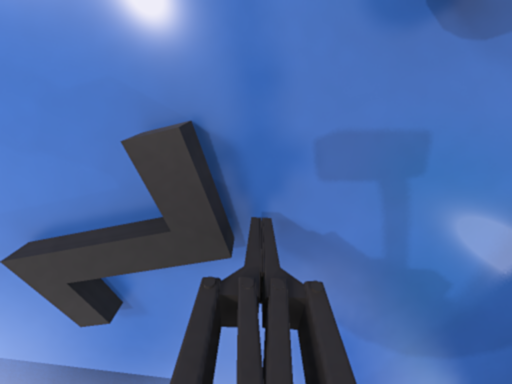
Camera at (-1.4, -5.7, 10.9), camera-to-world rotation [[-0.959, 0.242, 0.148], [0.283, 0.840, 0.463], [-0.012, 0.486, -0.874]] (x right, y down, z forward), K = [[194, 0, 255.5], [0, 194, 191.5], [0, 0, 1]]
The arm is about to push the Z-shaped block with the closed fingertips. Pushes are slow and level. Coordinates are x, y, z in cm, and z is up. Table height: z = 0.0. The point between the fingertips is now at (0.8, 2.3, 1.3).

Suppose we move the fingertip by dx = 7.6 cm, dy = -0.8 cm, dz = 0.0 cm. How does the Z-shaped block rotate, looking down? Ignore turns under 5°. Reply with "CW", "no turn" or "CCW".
no turn
